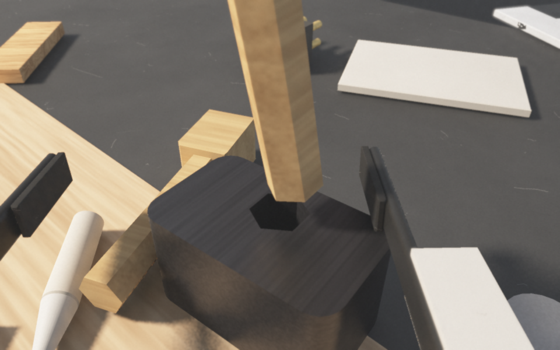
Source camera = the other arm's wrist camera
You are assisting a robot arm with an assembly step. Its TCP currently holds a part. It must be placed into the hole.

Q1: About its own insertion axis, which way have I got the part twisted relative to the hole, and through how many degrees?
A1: Clockwise, through 6 degrees.

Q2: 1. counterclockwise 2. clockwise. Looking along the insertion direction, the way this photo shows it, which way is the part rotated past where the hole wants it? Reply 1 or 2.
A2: 2

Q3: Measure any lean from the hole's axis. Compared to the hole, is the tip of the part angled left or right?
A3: Right.

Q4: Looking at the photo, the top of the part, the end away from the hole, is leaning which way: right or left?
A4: left

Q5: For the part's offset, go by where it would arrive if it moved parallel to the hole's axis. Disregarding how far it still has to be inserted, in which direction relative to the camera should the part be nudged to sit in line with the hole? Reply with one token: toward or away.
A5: away

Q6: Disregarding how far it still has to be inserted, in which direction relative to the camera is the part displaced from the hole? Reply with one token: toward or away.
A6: toward

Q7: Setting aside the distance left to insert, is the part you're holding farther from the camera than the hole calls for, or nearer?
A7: Nearer

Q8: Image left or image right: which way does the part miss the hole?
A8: Image right

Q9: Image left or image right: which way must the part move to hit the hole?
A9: Image left

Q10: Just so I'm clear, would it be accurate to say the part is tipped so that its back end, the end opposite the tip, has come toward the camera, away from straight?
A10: Yes
